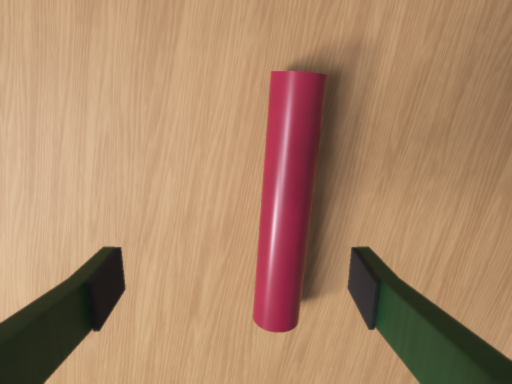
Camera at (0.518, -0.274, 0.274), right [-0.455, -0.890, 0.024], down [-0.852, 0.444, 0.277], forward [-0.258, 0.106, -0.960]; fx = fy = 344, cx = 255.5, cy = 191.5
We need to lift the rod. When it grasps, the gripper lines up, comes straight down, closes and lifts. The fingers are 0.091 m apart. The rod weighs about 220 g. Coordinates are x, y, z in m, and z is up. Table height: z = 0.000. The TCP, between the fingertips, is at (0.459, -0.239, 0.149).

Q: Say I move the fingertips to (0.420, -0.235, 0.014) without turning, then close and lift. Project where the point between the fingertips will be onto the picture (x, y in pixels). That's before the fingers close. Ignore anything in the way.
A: (259, 226)

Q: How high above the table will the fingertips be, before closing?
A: 0.014 m

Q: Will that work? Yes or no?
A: Yes

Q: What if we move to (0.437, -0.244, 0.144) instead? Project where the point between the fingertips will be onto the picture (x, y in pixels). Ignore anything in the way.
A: (273, 297)

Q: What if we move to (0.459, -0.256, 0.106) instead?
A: (269, 213)

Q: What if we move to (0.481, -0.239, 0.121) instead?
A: (217, 201)

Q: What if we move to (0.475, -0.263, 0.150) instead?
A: (273, 209)
